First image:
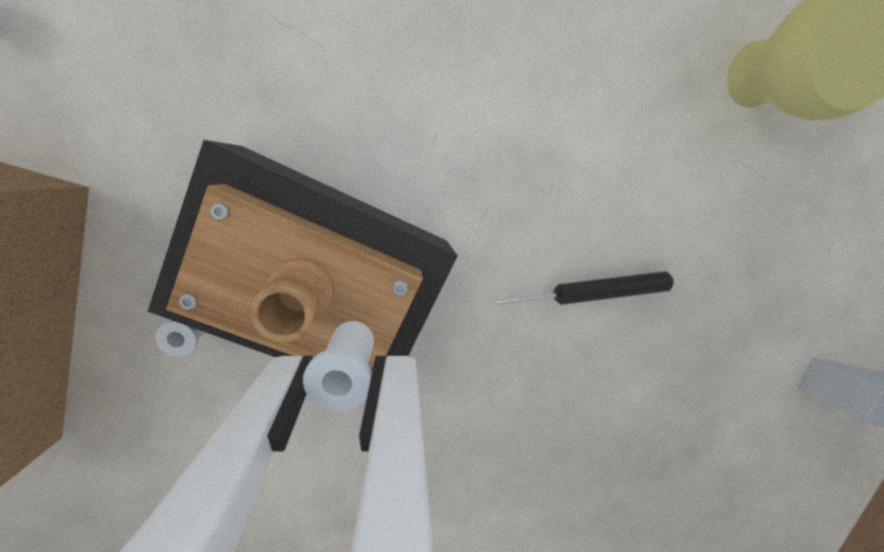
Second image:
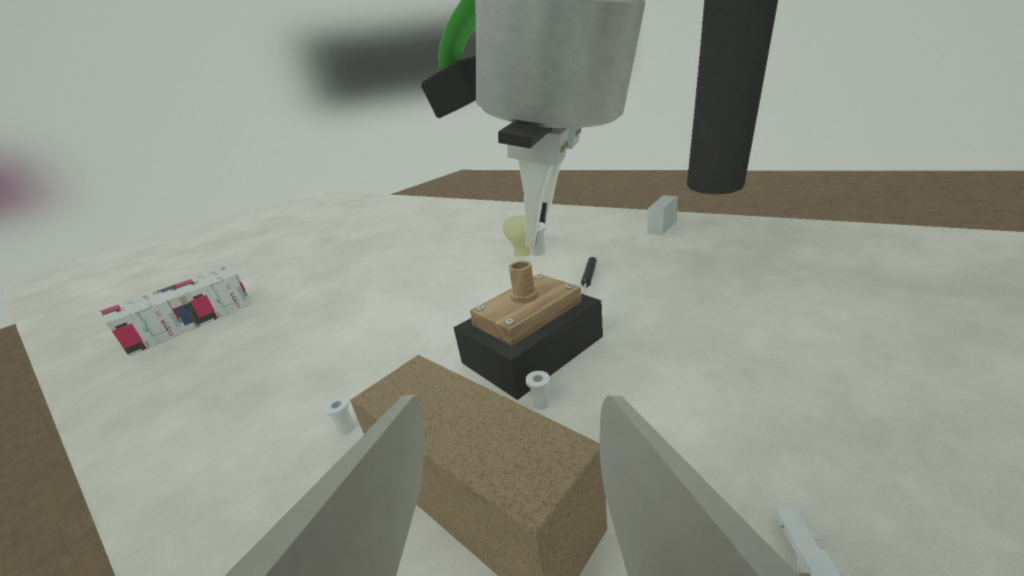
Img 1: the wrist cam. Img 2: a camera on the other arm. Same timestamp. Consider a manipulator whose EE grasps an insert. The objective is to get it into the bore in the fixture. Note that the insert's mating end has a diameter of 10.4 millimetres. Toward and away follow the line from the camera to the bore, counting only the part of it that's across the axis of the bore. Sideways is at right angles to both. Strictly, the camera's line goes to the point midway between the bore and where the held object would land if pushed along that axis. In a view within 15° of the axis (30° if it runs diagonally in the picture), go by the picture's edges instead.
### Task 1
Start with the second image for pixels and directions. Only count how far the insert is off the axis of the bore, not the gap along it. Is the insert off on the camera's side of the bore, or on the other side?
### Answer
the other side
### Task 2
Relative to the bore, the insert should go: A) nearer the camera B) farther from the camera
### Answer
A
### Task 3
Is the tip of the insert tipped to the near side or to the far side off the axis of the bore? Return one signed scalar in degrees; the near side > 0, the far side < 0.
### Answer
-5
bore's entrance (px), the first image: (281, 315)
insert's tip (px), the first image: (353, 339)
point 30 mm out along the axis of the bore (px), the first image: (234, 374)
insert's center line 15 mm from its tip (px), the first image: (341, 371)
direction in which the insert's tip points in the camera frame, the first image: [-0.02, -0.32, 0.95]
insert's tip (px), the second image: (537, 252)
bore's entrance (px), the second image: (520, 265)
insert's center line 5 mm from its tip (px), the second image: (537, 246)
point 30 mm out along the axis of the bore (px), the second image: (514, 222)
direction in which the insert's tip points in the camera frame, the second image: [0.11, 0.84, 0.53]
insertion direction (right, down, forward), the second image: [0.13, 0.89, 0.44]
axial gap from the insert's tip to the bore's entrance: 1.8 mm
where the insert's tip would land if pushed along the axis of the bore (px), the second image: (538, 254)
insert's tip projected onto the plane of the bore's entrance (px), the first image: (354, 336)
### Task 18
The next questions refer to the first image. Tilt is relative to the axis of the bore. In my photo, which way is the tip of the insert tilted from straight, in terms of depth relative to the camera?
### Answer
Toward the camera
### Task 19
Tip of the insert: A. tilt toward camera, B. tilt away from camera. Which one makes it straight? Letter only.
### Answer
B
